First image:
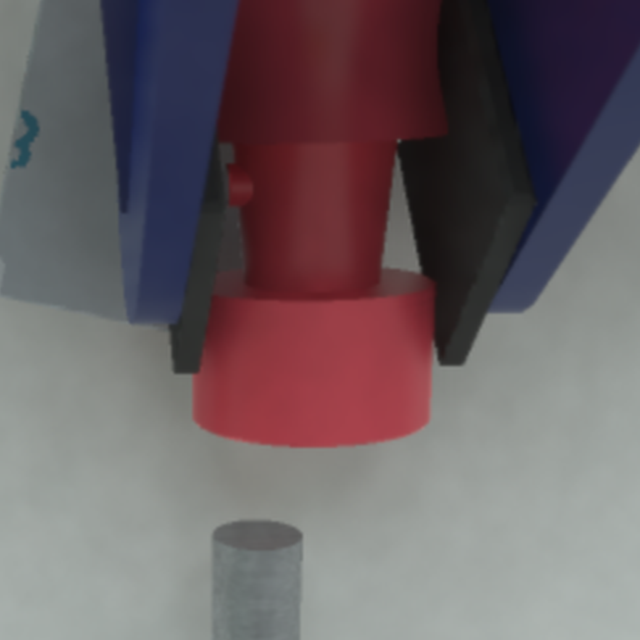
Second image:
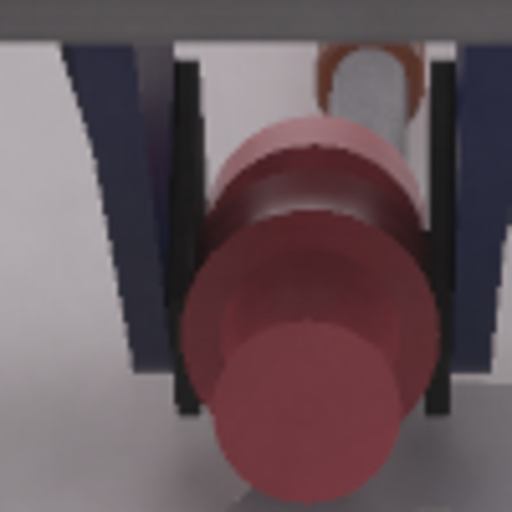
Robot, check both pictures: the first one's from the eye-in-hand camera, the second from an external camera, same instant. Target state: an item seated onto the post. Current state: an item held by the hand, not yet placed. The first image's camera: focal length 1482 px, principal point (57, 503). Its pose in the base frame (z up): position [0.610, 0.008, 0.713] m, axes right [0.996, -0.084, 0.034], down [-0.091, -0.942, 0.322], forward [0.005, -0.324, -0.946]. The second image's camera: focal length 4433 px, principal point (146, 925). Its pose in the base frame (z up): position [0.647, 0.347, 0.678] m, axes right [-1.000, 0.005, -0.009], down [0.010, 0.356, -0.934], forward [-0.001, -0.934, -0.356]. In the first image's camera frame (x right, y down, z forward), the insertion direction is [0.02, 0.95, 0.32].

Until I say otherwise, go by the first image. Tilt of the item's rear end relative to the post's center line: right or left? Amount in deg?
0.9 degrees left

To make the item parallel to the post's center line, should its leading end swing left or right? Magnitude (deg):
0.9 degrees left

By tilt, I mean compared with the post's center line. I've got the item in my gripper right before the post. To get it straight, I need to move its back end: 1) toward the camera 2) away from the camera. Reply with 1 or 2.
1

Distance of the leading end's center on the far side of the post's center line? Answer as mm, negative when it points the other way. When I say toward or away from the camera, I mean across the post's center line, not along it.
+0.9
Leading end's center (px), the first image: (309, 418)
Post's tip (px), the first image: (257, 534)
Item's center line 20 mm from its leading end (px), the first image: (313, 162)
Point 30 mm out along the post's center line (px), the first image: (265, 161)
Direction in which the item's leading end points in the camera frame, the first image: [0.03, 0.96, 0.29]
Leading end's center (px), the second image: (315, 224)
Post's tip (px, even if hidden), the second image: (363, 198)
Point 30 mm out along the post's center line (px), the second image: (359, 274)
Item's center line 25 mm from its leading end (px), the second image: (311, 300)
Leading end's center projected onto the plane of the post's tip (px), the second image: (317, 201)
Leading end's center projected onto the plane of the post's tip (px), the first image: (305, 532)

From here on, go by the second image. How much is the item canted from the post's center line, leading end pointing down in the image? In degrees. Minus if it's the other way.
-2.0

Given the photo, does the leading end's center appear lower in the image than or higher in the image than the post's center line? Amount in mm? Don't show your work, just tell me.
0.2 mm lower
